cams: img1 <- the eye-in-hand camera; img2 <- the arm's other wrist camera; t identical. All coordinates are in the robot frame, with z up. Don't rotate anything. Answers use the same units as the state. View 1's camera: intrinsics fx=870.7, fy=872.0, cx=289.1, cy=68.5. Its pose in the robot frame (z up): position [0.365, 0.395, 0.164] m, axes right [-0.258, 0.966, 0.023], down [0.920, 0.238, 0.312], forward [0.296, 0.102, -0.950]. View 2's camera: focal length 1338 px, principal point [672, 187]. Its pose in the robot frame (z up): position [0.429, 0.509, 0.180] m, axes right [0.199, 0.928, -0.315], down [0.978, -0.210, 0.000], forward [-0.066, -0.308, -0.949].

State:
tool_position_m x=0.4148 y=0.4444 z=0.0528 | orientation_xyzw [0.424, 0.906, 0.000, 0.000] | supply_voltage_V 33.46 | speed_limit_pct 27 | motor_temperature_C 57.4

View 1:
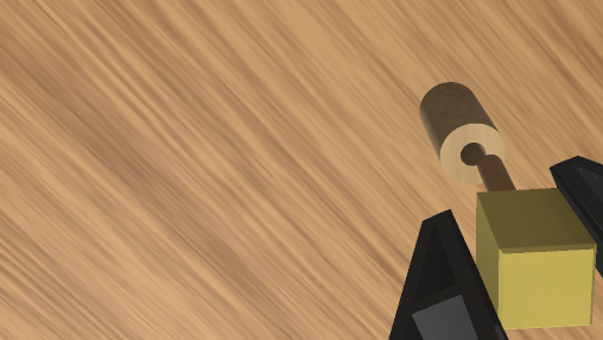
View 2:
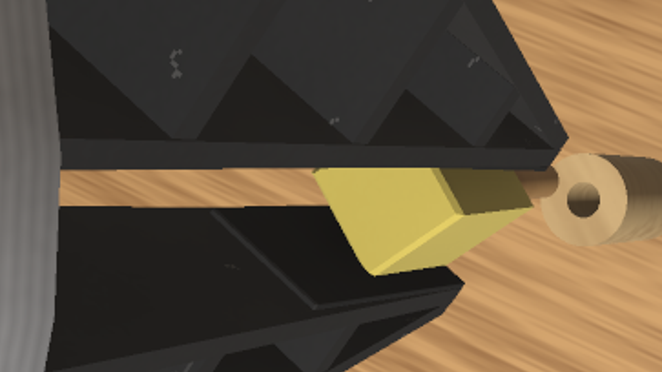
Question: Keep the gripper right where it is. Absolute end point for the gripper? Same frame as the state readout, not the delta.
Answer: x=0.4148 y=0.4444 z=0.0528
